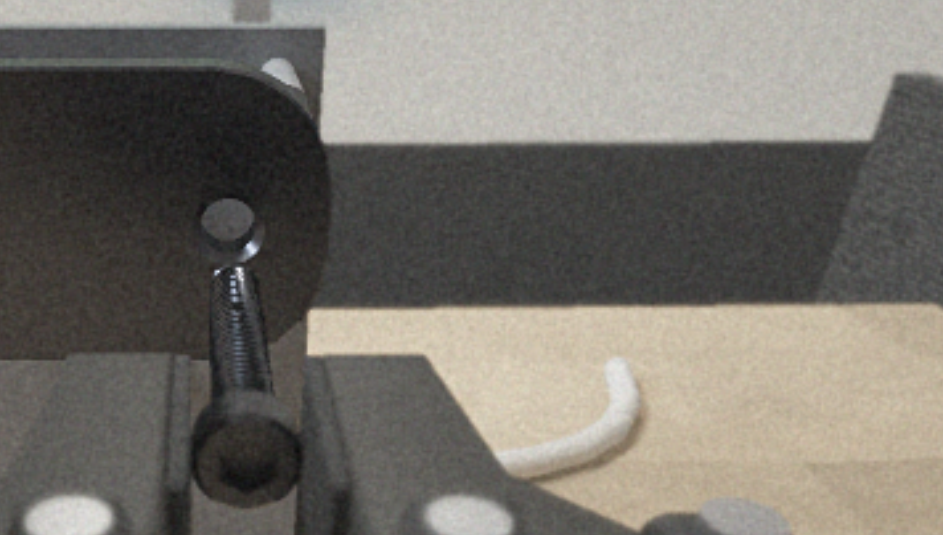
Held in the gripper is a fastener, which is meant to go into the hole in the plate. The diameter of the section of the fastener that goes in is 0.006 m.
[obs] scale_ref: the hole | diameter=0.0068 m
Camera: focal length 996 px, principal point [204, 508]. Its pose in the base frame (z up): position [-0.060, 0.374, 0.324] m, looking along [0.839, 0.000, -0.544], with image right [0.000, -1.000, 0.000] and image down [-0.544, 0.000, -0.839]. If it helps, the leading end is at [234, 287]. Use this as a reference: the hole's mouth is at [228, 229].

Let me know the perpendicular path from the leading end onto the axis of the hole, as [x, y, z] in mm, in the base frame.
[0.0, 0.5, 3.6]
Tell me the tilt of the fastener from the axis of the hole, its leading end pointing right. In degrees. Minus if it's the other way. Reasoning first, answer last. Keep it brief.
Leading end at [234, 287]
30 mm back along its center line: [242, 404]
If it were straight, that would be at [242, 404]
The difference has a component of 0.0 px left
At about 10.96 px/mm, that's 0.0 / 10.96 = 0.0 mm
Its rear end leans asin(0.0 / 30) = 0° that way
Answer: 0
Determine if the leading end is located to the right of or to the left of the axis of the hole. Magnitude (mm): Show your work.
Leading end at [234, 287], hole at [228, 229]
Gap along the axis ≈ 10.3 mm
Pushed straight in, it lands at [232, 257]
Its miss has a component of 2.0 px right
Scale that way ≈ 8.05 px/mm
Offset = 2.0 / 8.05 = 0.2 mm
Answer: 0.2 mm right
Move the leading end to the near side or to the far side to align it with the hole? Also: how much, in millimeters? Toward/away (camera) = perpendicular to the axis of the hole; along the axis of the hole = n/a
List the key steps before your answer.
Leading end at [234, 287], hole at [228, 229]
Gap along the axis ≈ 10.3 mm
Pushed straight in, it lands at [232, 257]
Its miss has a component of 28.8 px to the far side
Scale that way ≈ 7.91 px/mm
Offset = 28.8 / 7.91 = 3.6 mm
Answer: 3.6 mm to the near side
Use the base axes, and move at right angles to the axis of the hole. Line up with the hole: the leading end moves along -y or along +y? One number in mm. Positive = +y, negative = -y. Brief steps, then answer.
Move right ≈ -0.2 mm, along [0.00, -1.00, 0.08]
Move to the far side ≈ -3.6 mm, along [0.00, -0.08, -1.00]
y: -0.2 × -1.0 + -3.6 × -0.08 = 0.5 mm
Answer: 0.5
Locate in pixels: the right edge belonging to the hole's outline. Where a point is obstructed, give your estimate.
[255, 226]
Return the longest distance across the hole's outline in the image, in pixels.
55
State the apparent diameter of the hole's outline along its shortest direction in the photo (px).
54
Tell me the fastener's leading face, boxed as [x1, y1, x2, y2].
[209, 263, 258, 310]
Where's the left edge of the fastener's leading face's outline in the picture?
[209, 289]
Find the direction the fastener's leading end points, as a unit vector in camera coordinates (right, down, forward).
[0.00, -0.54, 0.84]
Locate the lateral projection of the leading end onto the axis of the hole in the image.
[230, 256]
